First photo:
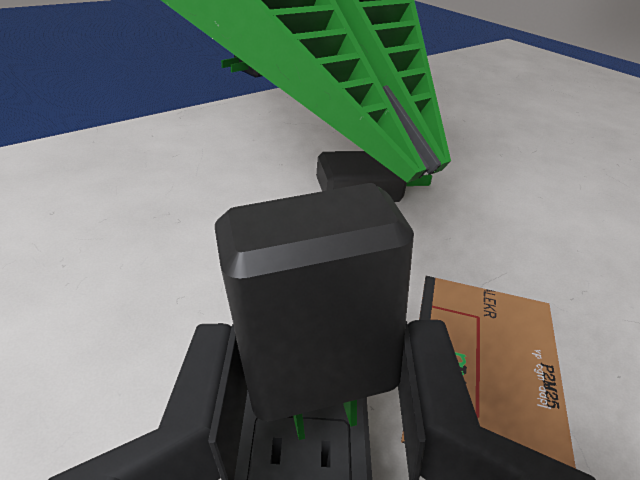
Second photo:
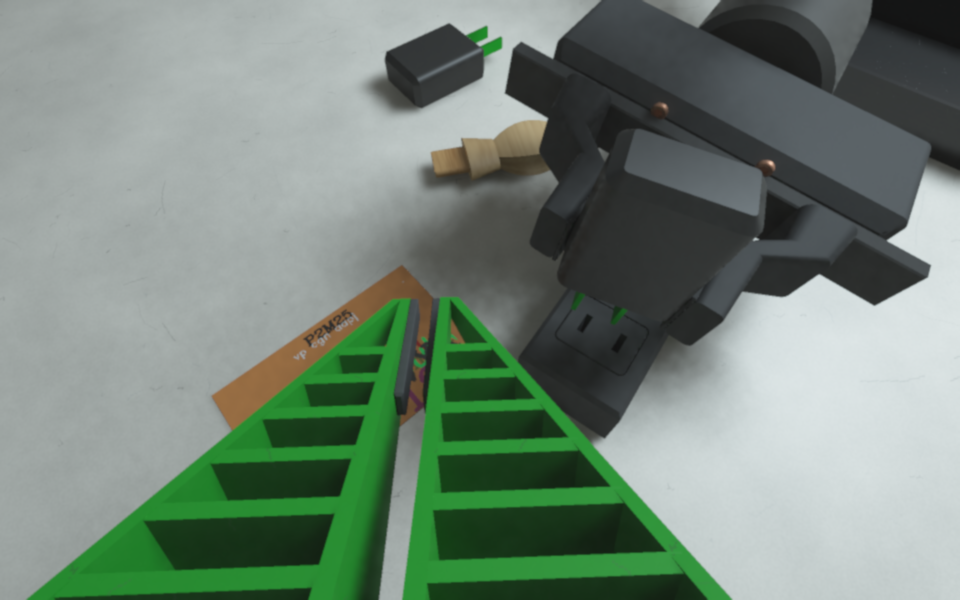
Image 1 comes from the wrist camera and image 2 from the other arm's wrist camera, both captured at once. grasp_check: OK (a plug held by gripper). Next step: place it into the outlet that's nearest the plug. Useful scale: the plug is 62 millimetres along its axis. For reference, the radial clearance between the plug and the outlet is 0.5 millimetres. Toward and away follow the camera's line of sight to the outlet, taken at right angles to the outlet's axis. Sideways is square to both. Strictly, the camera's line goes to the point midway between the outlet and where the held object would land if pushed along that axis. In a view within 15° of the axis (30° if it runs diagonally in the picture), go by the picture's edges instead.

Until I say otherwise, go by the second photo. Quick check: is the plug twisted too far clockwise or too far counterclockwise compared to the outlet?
counterclockwise
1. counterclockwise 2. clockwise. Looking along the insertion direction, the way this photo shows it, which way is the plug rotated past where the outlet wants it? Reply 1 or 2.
1
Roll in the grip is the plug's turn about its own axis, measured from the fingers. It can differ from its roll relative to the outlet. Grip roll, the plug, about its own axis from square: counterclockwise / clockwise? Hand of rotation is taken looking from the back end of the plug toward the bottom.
Counterclockwise
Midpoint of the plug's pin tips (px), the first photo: (324, 422)
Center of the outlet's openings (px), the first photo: (301, 452)
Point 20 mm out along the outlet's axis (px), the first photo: (306, 404)
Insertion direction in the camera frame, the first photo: [-0.08, 0.80, 0.59]
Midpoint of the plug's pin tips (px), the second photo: (594, 309)
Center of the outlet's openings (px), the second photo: (601, 333)
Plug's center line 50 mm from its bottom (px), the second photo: (667, 208)
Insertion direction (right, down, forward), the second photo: [0.02, 0.49, 0.87]
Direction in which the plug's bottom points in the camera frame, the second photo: [-0.10, 0.46, 0.88]
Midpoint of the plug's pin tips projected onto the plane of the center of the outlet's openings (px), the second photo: (587, 326)
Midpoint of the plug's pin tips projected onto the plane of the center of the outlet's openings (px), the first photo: (320, 450)
